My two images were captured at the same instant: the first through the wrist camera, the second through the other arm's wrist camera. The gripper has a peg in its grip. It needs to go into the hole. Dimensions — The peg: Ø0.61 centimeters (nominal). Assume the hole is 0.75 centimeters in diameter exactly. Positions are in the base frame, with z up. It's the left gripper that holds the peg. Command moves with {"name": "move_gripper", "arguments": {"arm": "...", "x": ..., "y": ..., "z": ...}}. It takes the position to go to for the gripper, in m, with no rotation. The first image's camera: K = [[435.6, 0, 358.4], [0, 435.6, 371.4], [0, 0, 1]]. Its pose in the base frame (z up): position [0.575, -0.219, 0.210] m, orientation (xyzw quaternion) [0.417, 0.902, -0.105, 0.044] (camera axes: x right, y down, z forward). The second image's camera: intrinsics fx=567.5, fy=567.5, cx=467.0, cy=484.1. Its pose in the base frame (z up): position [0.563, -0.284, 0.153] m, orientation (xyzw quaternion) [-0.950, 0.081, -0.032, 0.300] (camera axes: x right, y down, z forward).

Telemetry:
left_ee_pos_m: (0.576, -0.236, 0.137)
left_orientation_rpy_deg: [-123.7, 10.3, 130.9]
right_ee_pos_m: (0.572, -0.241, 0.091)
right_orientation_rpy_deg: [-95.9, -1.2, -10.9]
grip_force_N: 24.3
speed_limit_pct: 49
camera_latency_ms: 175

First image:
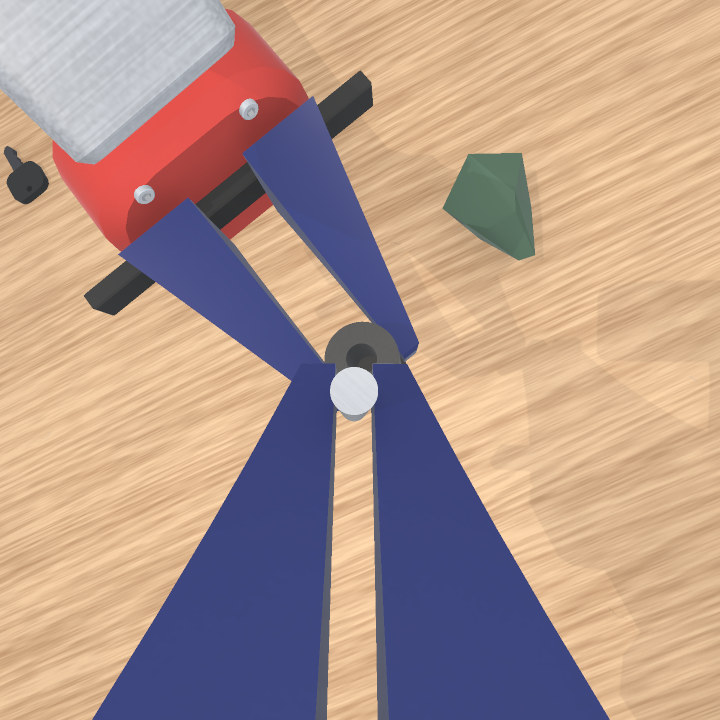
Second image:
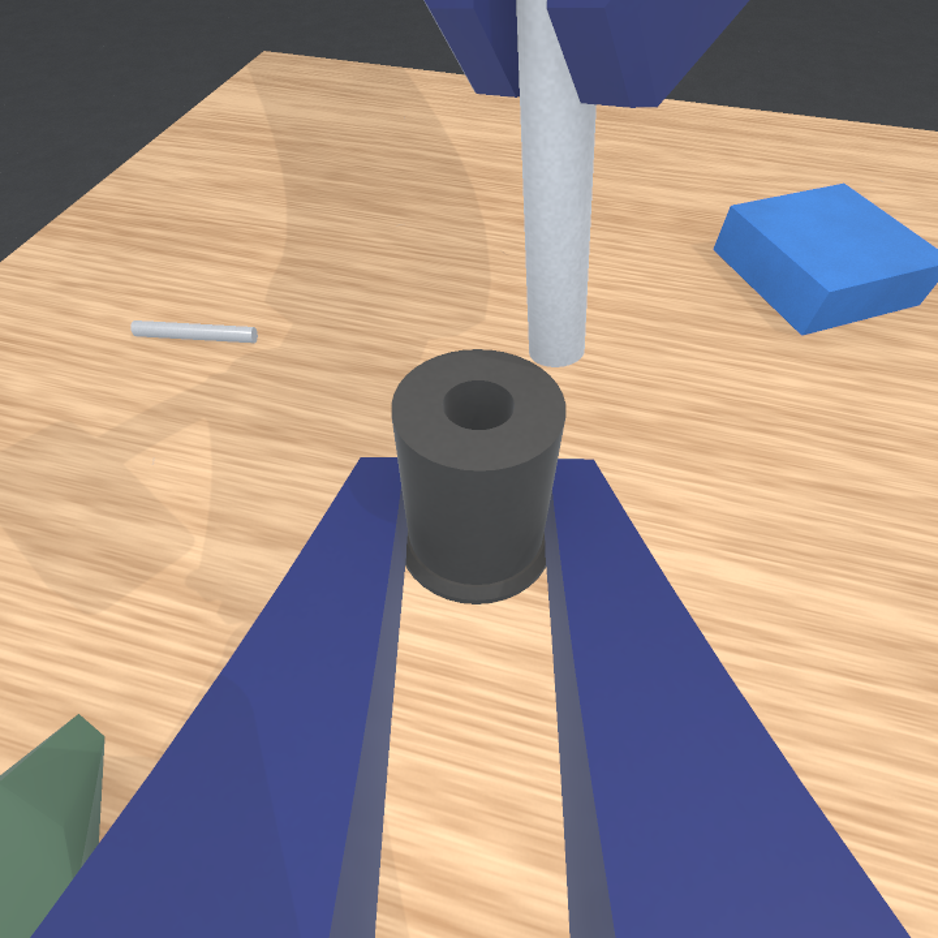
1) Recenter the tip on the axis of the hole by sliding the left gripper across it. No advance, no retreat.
{"name": "move_gripper", "arguments": {"arm": "left", "x": 0.566, "y": -0.242, "z": 0.137}}
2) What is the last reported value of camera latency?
175 ms
